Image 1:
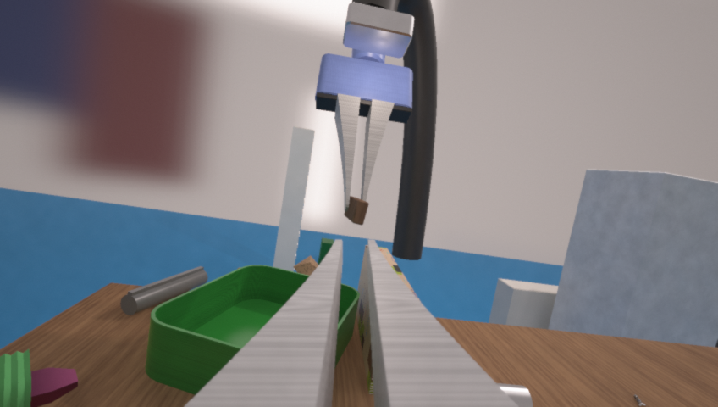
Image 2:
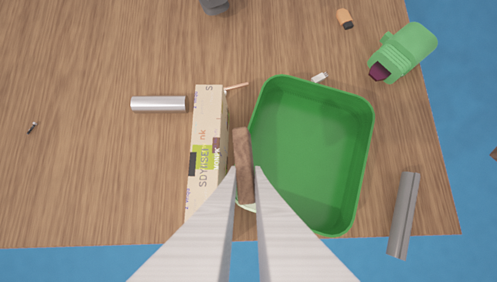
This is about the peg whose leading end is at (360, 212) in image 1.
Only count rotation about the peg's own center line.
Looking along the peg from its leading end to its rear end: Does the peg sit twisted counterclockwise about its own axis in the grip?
no
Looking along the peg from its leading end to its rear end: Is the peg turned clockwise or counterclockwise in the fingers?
clockwise
